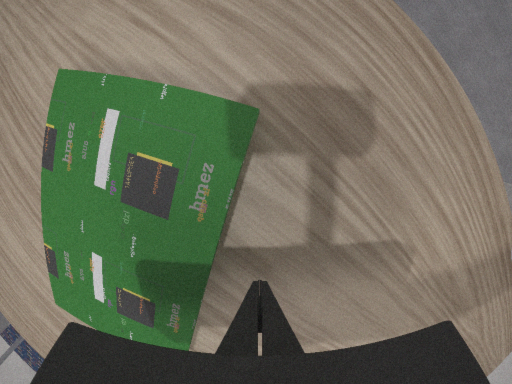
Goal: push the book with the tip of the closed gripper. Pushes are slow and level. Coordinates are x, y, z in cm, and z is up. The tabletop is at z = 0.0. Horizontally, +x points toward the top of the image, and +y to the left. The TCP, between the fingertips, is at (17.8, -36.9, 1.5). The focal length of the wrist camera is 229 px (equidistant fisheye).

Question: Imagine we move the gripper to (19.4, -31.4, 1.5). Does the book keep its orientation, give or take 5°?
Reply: Yes

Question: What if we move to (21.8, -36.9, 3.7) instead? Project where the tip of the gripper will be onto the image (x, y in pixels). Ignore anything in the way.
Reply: (260, 245)

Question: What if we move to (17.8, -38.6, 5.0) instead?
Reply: (299, 336)
